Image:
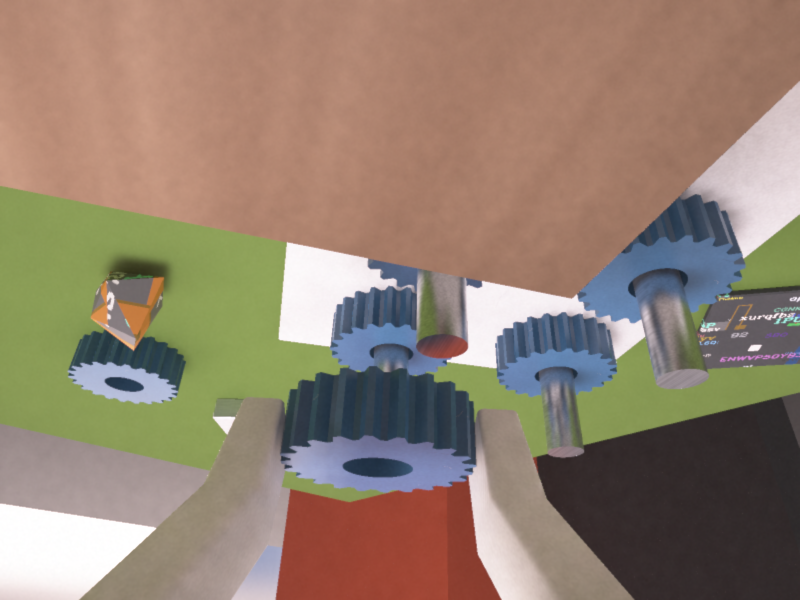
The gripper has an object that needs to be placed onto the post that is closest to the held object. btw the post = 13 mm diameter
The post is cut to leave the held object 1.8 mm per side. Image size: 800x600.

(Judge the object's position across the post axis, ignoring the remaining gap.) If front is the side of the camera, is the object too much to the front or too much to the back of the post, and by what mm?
Too much to the back, 8.8 mm.
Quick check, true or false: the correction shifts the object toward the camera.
True
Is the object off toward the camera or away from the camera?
away from the camera
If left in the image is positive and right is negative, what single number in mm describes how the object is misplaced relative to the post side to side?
+14.9 mm
